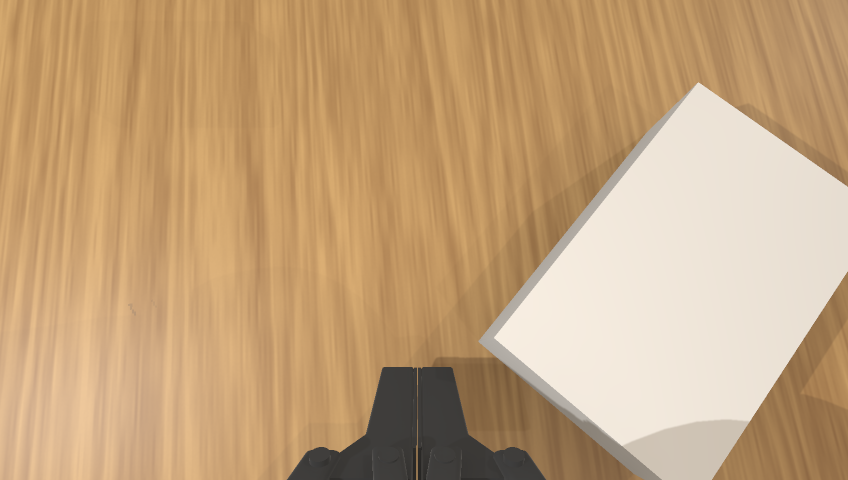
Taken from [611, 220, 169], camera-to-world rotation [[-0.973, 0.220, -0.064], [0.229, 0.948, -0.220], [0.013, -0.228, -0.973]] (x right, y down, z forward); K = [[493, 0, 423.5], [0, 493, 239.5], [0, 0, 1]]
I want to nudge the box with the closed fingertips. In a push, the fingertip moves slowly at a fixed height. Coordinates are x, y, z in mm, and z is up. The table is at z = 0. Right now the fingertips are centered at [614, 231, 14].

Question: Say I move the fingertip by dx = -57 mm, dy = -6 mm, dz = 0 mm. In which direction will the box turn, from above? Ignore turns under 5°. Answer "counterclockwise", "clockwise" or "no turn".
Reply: no turn
